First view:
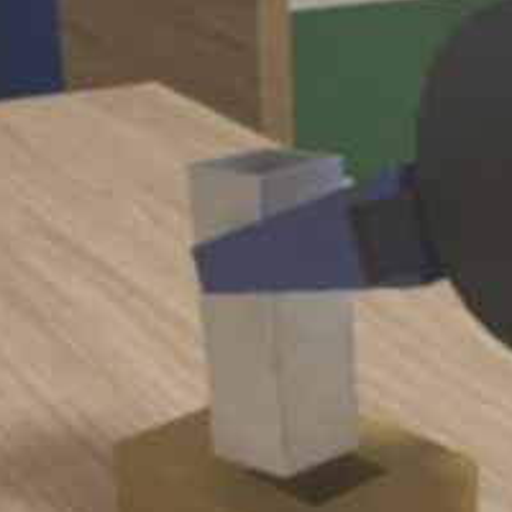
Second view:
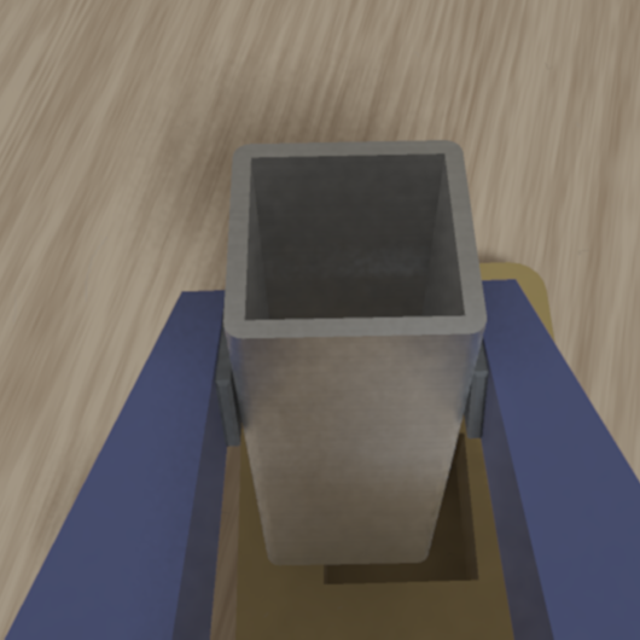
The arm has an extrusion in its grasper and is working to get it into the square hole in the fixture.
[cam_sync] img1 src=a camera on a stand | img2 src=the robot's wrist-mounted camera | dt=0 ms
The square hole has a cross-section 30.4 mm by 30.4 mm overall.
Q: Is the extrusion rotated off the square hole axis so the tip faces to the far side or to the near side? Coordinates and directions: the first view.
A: near side
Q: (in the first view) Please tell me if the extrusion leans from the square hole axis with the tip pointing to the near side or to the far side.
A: near side
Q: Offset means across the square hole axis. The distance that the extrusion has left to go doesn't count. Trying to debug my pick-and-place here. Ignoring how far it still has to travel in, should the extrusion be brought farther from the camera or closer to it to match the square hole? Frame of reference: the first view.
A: Farther
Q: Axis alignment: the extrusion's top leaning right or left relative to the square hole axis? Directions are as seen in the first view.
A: left
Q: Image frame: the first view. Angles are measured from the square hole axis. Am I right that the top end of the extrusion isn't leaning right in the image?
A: Yes
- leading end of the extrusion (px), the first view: (287, 448)
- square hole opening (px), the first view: (317, 471)
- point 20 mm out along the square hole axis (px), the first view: (315, 407)
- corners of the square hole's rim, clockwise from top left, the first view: (241, 472), (318, 438), (392, 470), (316, 507)
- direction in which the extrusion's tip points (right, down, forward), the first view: [0.03, 0.93, 0.37]
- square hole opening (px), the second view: (396, 505)
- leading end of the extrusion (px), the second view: (345, 487)
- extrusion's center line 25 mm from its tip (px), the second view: (347, 430)
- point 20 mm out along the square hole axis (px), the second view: (399, 475)
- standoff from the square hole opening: 10.5 mm
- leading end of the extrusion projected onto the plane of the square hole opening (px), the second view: (346, 502)
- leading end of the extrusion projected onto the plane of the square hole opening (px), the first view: (288, 482)
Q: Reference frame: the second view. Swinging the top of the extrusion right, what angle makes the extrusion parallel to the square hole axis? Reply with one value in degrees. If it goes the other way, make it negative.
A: -1
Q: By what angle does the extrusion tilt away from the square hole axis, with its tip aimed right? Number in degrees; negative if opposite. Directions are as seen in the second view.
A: -1
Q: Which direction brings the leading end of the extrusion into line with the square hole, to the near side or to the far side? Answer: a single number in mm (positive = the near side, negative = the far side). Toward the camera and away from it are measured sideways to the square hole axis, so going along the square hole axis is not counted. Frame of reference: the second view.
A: 0.3
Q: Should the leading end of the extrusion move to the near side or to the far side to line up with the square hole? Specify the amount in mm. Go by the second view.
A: 0.3 mm to the near side
